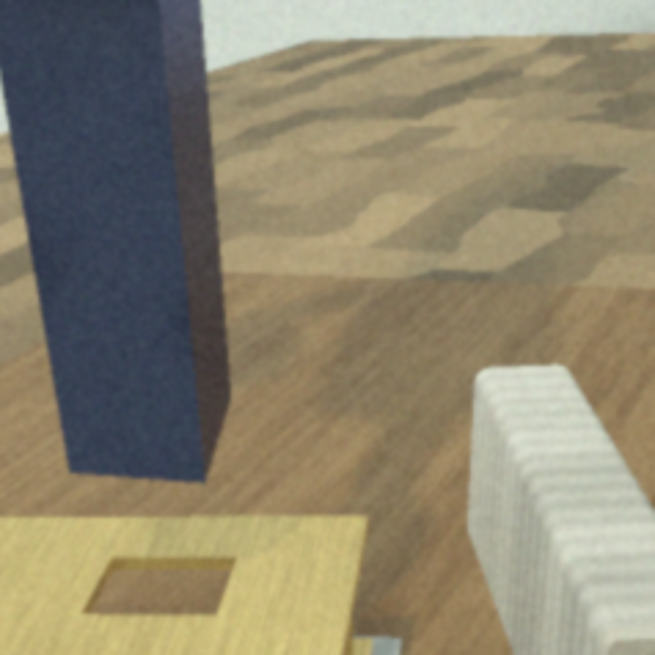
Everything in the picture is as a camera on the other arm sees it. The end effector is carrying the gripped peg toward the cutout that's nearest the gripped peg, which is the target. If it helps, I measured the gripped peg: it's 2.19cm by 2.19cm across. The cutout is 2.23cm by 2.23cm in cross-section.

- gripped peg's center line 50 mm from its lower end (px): (117, 152)
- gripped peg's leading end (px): (152, 434)
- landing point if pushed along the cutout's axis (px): (166, 581)
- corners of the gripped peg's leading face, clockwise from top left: (103, 389), (231, 397), (205, 483), (69, 473)
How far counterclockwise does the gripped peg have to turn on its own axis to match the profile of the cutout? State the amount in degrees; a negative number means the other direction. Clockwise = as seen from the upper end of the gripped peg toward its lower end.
3.1
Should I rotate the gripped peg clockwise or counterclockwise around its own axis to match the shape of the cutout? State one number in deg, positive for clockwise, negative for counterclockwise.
-3.1
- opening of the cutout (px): (161, 584)
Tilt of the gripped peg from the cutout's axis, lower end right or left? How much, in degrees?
right, 1.2°
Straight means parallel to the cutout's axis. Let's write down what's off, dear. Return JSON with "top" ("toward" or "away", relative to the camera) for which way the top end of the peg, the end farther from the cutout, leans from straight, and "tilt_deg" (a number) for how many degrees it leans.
{"top": "toward", "tilt_deg": 19.0}
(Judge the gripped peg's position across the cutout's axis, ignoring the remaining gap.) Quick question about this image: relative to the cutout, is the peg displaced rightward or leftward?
It's displaced rightward.
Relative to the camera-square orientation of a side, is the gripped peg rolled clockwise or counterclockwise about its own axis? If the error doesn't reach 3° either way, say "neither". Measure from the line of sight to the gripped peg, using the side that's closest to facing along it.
clockwise
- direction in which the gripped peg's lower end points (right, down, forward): [0.06, 0.73, 0.68]
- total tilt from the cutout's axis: 19.1°
